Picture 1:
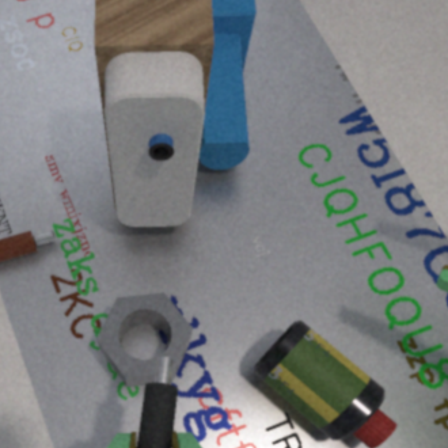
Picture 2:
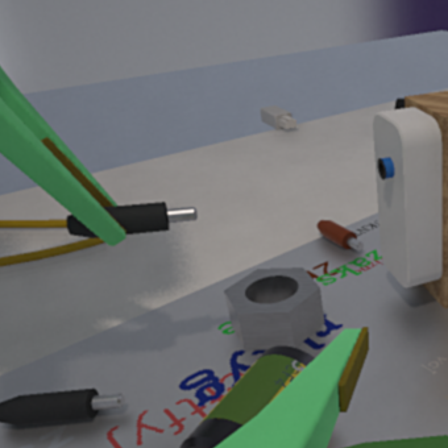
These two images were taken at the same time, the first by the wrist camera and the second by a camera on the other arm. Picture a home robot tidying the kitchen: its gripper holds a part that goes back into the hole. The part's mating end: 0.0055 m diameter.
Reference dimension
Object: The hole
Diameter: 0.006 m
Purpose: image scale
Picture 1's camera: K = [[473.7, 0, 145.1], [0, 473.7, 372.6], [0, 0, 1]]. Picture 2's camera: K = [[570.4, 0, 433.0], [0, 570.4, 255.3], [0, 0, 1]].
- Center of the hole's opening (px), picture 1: [161, 152]
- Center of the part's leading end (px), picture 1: [165, 356]
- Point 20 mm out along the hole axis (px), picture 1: [162, 198]
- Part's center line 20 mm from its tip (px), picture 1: [158, 413]
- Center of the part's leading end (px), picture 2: [196, 213]
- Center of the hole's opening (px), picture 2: [381, 168]
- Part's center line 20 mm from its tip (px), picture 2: [141, 218]
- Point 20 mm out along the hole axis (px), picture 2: [338, 176]
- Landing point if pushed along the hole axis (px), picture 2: [382, 178]
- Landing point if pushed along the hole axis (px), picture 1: [161, 160]
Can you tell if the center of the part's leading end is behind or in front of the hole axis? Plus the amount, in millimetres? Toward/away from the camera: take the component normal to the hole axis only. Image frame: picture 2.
1.7 mm behind
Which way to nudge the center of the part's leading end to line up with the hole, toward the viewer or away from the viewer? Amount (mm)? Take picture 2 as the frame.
1.7 mm toward
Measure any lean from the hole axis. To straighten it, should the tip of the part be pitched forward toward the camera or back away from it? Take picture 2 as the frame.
The tip should be pitched back away from the camera.
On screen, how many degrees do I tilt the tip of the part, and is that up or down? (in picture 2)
6°, up
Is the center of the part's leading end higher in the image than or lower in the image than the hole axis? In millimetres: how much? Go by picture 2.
4.2 mm lower
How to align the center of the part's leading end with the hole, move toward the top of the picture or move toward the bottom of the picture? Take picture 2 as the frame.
Up
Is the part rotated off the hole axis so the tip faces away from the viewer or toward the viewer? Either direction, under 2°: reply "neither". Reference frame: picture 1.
Away
